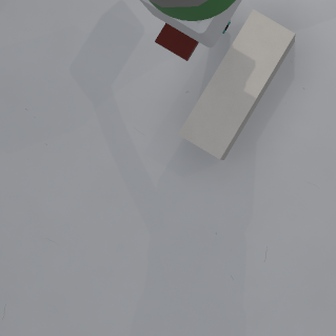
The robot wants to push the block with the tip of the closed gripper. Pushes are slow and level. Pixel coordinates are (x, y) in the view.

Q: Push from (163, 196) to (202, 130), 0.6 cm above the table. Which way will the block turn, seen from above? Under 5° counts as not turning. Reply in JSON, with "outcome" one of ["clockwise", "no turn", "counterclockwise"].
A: {"outcome": "no turn"}
